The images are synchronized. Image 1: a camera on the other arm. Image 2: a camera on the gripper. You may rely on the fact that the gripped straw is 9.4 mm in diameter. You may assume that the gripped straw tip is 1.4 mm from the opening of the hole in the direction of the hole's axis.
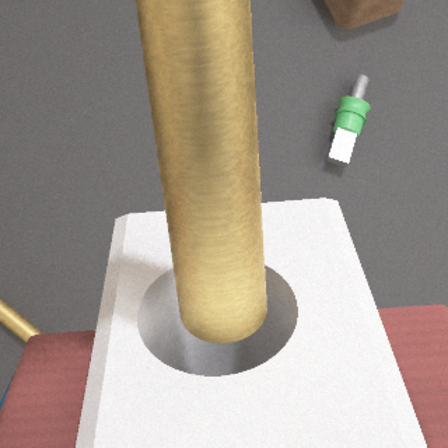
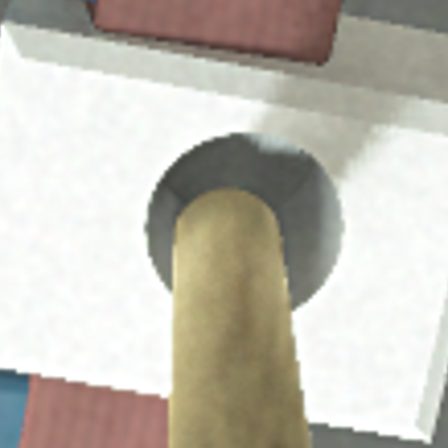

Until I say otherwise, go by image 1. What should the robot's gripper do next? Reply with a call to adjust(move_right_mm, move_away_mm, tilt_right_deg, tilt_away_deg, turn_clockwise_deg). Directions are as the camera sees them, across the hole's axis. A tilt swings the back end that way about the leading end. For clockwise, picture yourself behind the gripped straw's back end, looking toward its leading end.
adjust(-0.7, 1.5, 0, 0, 0)
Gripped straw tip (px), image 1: (223, 308)
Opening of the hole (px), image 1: (216, 308)
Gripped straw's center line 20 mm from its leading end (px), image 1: (207, 149)
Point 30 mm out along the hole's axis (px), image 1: (190, 58)
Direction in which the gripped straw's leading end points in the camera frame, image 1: [0.09, 0.89, 0.45]
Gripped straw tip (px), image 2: (227, 239)
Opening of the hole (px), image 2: (244, 229)
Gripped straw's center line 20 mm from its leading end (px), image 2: (232, 323)
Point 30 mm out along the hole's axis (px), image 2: (258, 361)
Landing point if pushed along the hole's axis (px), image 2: (226, 234)
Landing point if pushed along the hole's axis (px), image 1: (224, 318)
